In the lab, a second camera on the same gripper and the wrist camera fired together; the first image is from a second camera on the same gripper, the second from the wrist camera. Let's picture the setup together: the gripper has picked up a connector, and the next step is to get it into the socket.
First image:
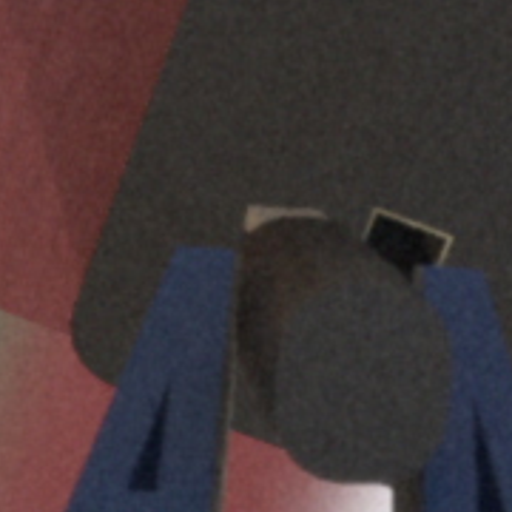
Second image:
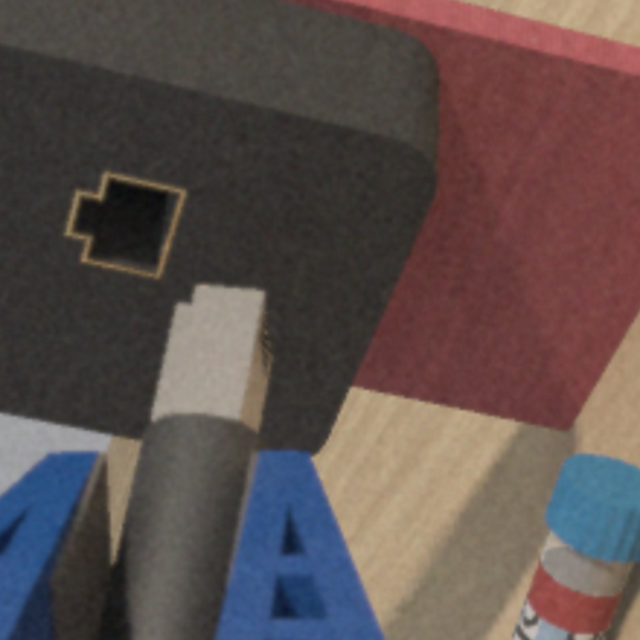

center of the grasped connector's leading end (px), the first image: [278, 271]
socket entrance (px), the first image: [388, 283]
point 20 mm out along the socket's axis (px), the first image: [401, 344]
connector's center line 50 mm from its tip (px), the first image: [361, 383]
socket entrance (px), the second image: [132, 226]
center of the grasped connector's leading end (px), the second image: [235, 321]
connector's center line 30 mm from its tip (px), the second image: [180, 592]
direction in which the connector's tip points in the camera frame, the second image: [0.12, -0.82, 0.56]
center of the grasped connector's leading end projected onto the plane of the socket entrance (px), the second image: [242, 249]
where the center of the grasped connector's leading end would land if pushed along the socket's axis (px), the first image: [278, 244]
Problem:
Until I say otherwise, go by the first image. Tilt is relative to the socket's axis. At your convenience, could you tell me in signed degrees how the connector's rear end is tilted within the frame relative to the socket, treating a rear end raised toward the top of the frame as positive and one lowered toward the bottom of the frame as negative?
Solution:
+6°
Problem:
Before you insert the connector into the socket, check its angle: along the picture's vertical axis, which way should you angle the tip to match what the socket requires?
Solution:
Up
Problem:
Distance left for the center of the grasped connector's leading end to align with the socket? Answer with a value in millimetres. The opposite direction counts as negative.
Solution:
-11
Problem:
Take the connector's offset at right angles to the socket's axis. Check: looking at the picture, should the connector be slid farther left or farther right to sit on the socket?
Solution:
Farther right
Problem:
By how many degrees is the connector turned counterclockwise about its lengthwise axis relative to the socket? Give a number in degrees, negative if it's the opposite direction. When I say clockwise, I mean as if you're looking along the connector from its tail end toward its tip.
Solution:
17
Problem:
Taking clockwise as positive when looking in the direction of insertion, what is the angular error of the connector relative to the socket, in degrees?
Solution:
-17°
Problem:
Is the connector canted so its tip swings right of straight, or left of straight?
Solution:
Left
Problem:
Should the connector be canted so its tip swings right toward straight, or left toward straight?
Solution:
Right
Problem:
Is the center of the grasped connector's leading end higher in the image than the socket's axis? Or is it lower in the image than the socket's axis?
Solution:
higher
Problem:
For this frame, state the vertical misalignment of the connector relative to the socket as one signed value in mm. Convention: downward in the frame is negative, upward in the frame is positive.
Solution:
+4 mm
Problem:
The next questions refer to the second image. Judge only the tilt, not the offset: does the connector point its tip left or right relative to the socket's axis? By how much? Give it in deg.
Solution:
right, 4 degrees
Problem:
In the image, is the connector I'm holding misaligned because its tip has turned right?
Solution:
Yes
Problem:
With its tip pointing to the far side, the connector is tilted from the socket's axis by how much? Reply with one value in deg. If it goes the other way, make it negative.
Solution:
-8
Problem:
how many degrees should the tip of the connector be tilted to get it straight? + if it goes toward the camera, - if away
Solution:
-8°
